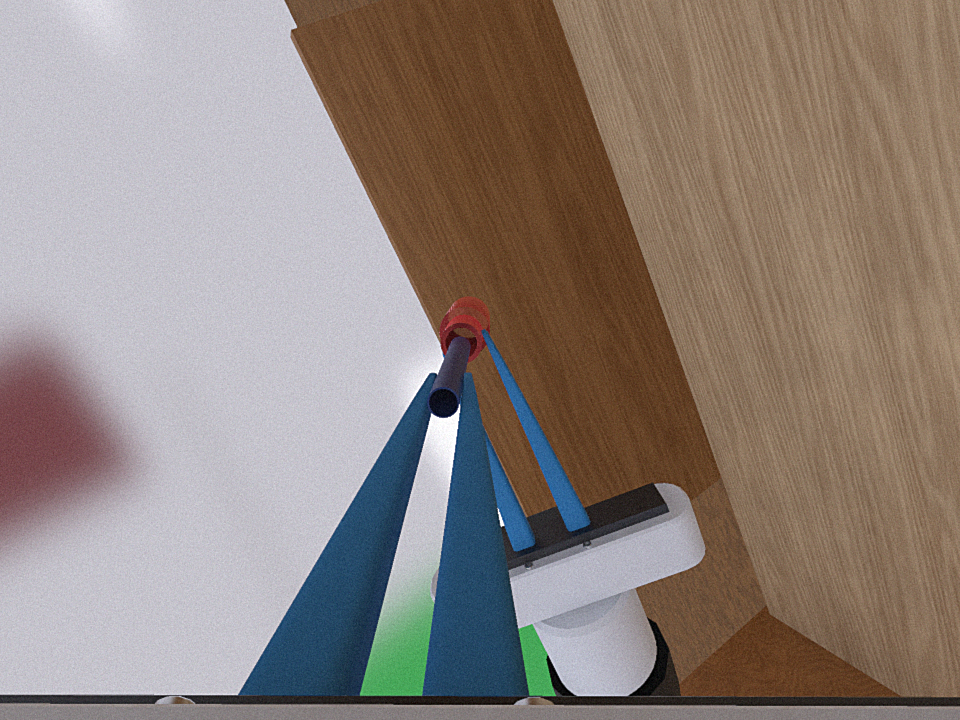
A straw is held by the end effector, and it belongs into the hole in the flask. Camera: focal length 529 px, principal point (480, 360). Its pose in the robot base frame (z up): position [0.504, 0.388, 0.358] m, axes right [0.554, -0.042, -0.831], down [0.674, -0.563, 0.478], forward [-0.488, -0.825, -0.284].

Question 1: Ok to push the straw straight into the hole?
Yes. It's lined up and straight, so guide it straight in.
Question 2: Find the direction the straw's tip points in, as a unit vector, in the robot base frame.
[-0.60, -0.70, -0.39]
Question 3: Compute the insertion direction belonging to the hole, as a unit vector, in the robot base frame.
[-0.60, -0.70, -0.39]
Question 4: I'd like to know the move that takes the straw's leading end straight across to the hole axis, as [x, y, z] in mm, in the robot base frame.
[0.0, 0.0, 0.0]
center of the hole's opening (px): (461, 343)
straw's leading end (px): (460, 346)
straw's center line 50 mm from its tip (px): (452, 371)
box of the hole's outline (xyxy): [445, 327, 477, 358]
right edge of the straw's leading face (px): (470, 346)
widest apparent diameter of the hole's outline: 32 px
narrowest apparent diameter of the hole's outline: 31 px
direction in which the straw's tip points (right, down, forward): [0.02, -0.20, 0.98]
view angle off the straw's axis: 11°
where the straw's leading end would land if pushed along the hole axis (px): (461, 343)
